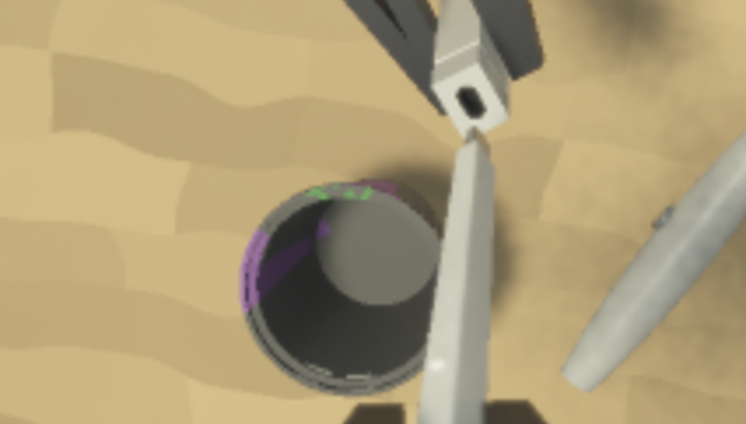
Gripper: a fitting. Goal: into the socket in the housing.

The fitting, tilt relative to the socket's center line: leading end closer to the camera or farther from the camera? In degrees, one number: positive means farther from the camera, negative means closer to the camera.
-1
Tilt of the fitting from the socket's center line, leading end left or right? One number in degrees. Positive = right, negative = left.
+1
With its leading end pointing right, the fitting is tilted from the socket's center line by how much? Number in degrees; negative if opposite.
+1
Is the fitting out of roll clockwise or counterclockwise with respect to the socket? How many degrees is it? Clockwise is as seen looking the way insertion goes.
Unclear from this view: probably between 11° clockwise and 17° counterclockwise. I'd look again from closer, or from another side.
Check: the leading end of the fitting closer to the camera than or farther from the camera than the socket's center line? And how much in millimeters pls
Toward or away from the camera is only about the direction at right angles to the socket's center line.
1.4 mm closer
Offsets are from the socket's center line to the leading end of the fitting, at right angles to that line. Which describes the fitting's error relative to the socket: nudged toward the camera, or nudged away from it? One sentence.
It's nudged toward the camera.
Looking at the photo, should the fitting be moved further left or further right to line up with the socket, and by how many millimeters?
Further left, 1.0 mm
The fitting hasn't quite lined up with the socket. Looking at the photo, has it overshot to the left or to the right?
It has overshot to the right.
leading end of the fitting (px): [478, 139]
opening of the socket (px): [471, 102]
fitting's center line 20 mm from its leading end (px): [469, 235]
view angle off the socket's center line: 26°
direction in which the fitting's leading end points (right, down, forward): [0.03, -0.63, 0.78]
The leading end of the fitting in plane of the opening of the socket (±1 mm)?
no
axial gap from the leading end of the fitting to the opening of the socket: 11.9 mm
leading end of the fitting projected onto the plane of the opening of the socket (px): [480, 92]
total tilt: 2°
